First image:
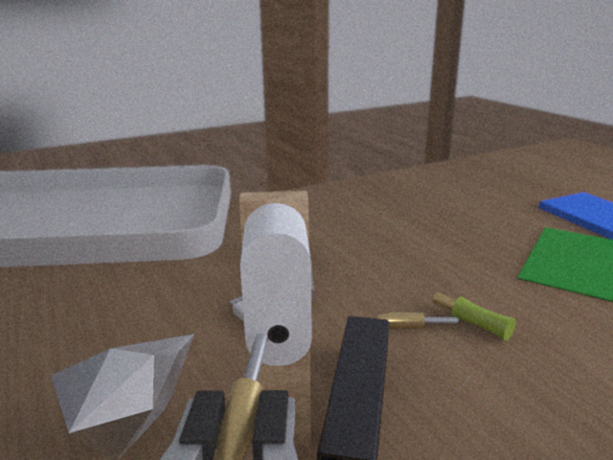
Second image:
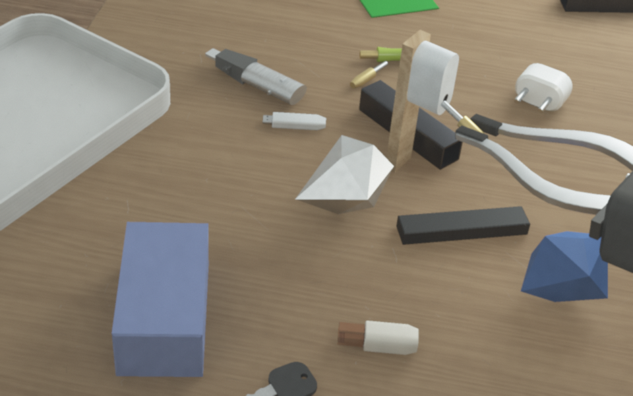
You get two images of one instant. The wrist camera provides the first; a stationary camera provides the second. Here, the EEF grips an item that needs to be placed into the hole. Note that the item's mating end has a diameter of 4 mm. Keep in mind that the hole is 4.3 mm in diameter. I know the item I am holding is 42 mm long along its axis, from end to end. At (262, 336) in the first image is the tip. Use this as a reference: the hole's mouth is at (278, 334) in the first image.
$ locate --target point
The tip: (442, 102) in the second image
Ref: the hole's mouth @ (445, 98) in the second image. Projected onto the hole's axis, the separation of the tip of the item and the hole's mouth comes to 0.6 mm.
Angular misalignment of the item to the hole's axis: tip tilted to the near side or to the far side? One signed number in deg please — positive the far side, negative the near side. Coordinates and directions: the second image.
+1.2
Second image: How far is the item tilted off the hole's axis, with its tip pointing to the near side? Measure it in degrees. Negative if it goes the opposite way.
-1.2
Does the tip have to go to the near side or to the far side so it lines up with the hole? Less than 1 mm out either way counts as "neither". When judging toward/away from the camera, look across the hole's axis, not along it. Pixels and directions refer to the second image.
far side
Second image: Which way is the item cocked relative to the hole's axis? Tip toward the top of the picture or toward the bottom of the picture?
up
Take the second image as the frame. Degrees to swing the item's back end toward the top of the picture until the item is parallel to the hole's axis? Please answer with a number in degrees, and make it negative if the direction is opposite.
+18.0
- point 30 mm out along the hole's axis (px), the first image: (279, 405)
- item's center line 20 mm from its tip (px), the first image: (246, 394)
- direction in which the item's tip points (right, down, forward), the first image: [0.14, -0.60, 0.78]
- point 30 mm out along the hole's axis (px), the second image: (486, 116)
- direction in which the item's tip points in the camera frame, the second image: [-0.64, -0.68, 0.35]
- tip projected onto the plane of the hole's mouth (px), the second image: (441, 102)
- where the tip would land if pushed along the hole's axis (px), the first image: (262, 335)
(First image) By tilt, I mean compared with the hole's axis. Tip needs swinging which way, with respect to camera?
Away from the camera.
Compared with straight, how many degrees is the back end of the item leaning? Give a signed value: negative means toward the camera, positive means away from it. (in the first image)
+14.1°
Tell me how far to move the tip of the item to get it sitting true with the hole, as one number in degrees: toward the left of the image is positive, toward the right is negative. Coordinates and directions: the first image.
11.3°
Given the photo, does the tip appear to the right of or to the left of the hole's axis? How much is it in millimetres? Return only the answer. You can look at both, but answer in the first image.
left, 4.8 mm
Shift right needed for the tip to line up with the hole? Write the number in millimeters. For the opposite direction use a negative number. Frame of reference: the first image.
+4.8
